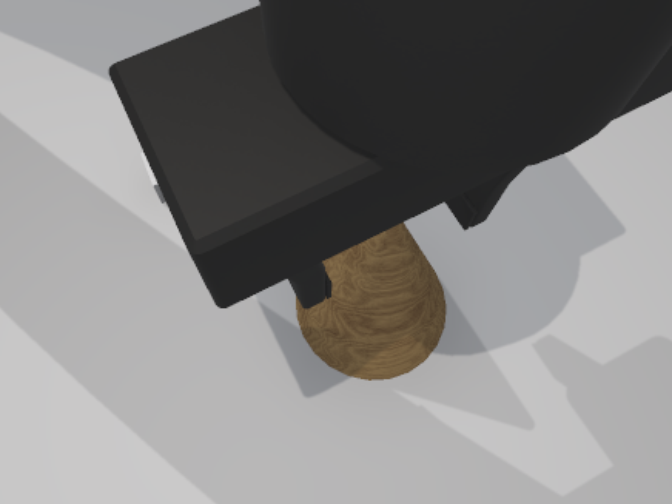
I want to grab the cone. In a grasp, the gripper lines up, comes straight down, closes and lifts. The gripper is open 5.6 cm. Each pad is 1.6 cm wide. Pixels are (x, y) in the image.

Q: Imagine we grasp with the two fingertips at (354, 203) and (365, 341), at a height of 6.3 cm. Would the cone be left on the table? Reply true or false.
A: false
